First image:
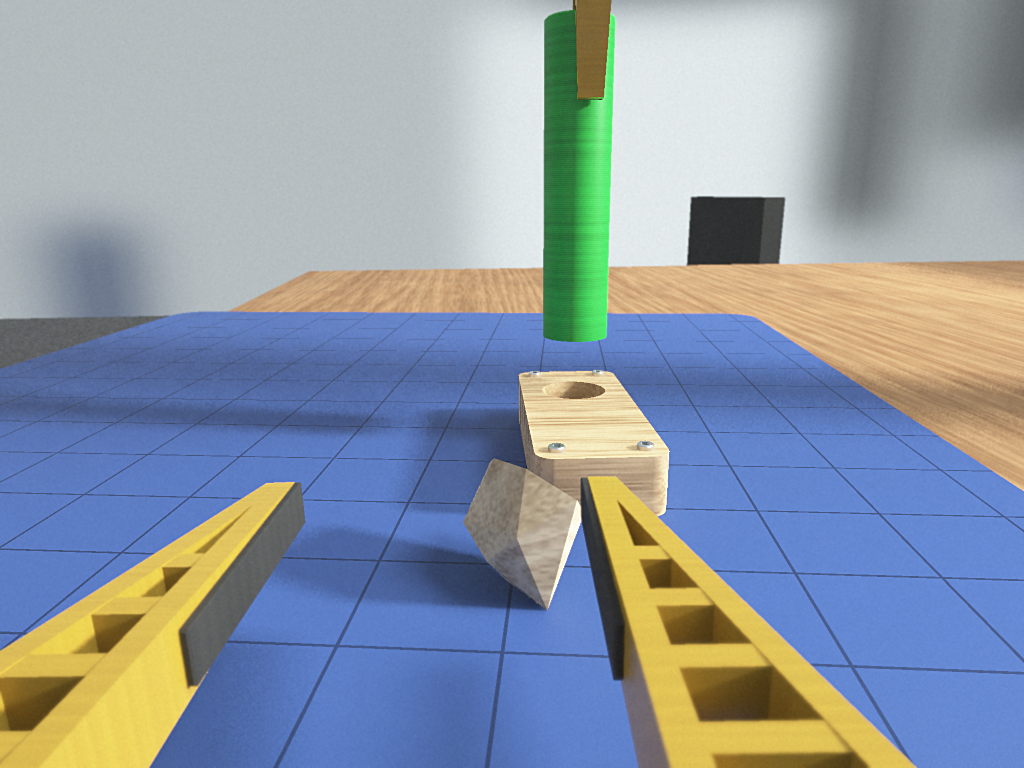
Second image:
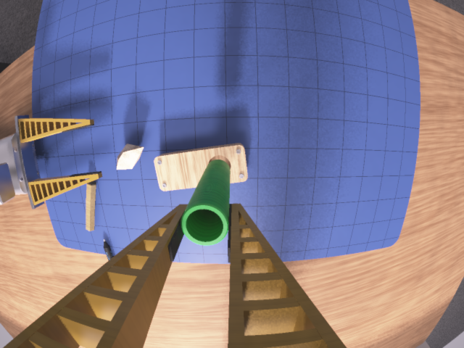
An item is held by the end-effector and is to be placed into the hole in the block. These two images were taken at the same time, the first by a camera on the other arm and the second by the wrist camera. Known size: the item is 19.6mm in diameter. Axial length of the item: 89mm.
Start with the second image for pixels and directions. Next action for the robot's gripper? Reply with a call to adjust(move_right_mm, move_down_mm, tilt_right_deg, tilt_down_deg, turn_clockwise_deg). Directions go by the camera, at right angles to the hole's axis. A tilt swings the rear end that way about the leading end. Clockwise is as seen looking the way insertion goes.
adjust(-0.1, 0.0, 0, 0, 0)
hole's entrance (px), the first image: (573, 389)
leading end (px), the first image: (574, 335)
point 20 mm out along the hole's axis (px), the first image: (574, 327)
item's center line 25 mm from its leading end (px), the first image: (575, 253)
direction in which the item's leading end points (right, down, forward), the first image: [0.01, 0.97, 0.26]
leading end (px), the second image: (218, 171)
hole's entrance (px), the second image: (219, 166)
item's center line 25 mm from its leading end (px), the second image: (215, 180)
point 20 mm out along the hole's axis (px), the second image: (217, 172)
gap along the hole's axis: 17.5 mm
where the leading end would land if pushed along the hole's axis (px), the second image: (219, 166)
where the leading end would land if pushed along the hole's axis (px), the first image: (573, 389)
